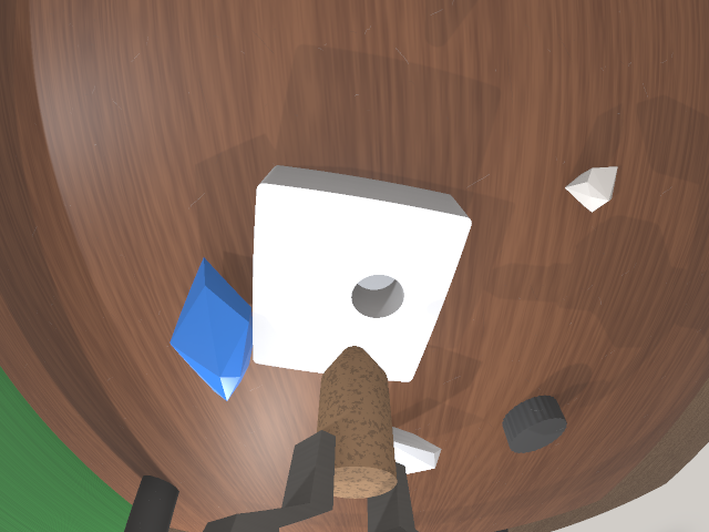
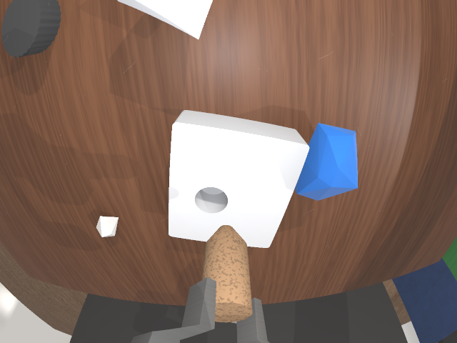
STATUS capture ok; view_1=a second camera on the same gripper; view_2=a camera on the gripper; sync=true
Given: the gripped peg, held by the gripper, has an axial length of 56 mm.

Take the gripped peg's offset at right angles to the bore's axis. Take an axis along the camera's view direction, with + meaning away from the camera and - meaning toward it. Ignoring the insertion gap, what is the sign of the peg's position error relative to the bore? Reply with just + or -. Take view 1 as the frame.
+
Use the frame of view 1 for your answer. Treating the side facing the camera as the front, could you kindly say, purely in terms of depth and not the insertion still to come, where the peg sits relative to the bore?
Behind it
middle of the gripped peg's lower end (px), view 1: (354, 354)
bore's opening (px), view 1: (377, 297)
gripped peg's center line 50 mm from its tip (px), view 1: (354, 465)
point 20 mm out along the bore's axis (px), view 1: (380, 323)
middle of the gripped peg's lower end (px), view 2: (226, 230)
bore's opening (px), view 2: (211, 200)
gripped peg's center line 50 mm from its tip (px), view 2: (225, 301)
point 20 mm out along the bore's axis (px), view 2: (209, 218)
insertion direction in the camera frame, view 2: [0.00, -0.52, 0.85]
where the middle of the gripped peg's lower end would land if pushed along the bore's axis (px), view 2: (226, 197)
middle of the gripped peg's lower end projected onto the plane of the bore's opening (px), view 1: (353, 303)
